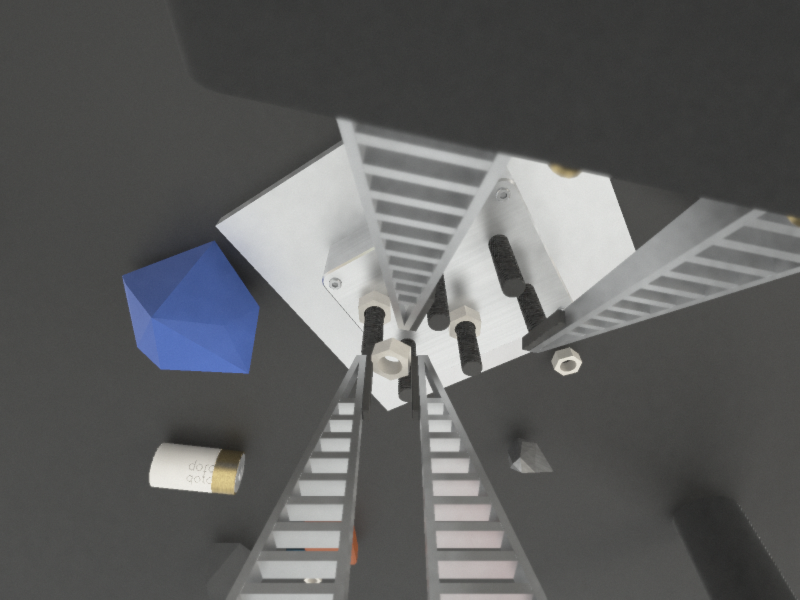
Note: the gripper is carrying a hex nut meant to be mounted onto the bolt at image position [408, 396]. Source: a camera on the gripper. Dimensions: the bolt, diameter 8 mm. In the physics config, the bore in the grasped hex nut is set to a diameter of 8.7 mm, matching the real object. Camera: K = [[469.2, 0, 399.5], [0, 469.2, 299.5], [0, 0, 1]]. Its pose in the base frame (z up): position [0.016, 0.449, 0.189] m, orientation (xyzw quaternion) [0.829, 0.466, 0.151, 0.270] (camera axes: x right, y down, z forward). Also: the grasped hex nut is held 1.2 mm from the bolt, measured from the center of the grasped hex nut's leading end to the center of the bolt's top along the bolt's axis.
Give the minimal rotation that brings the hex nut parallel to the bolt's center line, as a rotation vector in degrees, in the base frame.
[-8, 5, 0]
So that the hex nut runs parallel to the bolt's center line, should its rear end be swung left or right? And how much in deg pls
10° right
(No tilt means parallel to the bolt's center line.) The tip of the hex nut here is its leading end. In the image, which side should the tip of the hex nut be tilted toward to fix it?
Left
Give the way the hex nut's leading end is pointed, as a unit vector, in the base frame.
[0.09, 0.14, -0.99]
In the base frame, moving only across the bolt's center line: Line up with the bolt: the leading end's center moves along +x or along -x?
+x
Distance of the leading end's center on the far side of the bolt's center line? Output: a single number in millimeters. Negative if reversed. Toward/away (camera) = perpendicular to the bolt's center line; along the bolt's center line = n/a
-24.0
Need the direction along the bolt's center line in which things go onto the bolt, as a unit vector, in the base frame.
[0.00, 0.00, -1.00]
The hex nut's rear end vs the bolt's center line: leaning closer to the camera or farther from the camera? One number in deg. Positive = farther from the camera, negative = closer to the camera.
0
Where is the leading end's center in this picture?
(393, 352)
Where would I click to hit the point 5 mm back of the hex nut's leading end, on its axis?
(390, 362)
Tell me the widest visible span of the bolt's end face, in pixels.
19
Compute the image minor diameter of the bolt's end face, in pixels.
13
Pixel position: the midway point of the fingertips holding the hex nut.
(392, 359)
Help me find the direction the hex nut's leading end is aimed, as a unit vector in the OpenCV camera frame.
[0.17, -0.58, 0.80]
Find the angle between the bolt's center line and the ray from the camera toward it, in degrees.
48
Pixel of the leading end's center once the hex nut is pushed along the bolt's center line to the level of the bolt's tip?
(393, 350)
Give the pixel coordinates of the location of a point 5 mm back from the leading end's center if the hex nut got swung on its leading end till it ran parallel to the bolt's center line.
(393, 362)
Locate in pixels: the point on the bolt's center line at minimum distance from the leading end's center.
(408, 398)
